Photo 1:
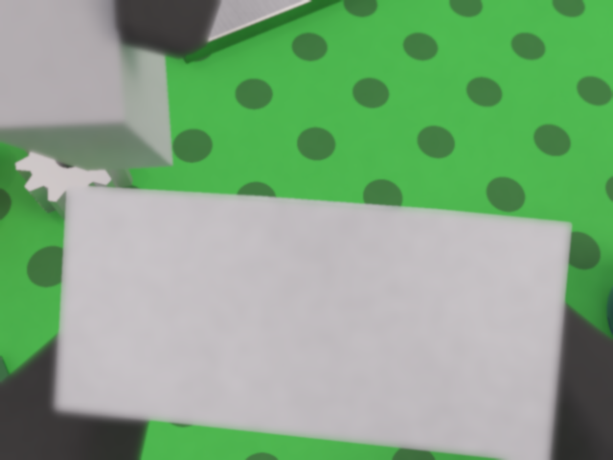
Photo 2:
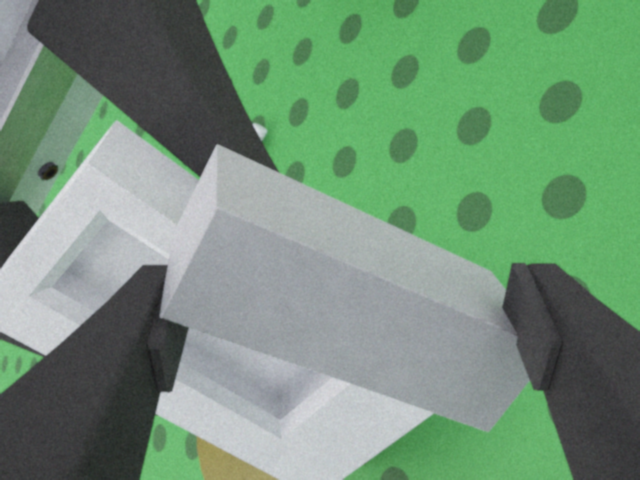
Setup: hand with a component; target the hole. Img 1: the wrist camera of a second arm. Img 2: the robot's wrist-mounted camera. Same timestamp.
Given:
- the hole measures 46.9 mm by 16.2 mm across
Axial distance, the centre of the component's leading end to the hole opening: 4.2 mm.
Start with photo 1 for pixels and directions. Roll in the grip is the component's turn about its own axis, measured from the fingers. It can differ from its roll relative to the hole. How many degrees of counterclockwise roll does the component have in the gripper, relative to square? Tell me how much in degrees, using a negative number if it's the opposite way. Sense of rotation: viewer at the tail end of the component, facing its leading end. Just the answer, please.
-29
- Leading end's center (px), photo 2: (340, 253)
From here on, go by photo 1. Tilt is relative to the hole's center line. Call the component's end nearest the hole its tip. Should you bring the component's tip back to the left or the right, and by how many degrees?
The left, 8°
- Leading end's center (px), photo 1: (99, 153)
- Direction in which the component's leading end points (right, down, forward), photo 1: [0.07, 1.00, 0.02]
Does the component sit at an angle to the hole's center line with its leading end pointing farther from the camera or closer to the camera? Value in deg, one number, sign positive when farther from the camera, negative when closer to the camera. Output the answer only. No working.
-3
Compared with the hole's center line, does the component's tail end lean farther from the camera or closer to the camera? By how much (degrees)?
Farther, 3°
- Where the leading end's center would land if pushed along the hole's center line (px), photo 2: (339, 238)
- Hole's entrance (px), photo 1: (316, 202)
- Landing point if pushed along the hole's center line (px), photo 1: (98, 185)
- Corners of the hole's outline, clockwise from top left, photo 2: (104, 226), (341, 379), (280, 428), (47, 295)
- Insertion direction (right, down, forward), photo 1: [-0.07, 1.00, 0.05]
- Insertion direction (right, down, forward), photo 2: [-0.04, -0.53, 0.85]
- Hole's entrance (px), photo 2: (202, 339)
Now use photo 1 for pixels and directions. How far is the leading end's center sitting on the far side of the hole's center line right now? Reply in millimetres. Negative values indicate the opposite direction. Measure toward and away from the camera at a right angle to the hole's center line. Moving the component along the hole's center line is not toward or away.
11.1
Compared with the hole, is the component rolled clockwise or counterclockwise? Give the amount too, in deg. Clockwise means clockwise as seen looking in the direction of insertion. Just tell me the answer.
Counterclockwise, 13°
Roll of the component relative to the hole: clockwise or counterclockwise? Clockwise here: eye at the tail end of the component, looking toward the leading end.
Counterclockwise
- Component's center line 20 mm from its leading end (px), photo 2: (371, 335)
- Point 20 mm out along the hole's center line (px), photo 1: (329, 32)
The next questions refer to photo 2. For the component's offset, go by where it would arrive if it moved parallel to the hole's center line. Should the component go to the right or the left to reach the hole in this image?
The left
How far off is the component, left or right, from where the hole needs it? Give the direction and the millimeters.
20.1 mm right
